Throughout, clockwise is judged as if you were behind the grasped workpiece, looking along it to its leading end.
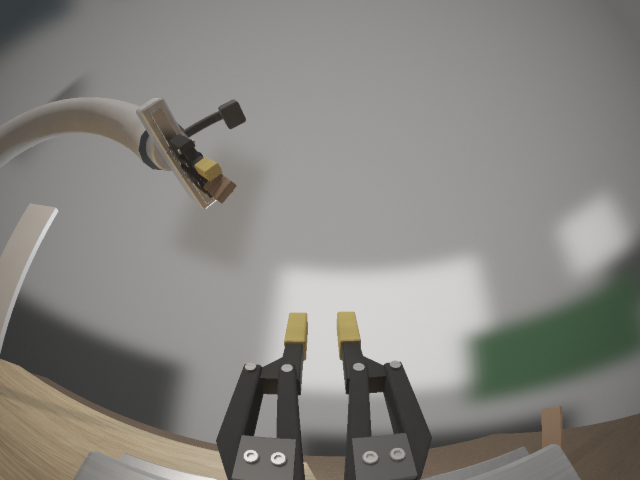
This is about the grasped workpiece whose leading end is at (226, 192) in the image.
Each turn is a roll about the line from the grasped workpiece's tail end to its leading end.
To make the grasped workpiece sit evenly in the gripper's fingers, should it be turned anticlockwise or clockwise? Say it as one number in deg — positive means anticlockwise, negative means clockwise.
17
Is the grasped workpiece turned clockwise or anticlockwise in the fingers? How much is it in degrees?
Clockwise, 17°
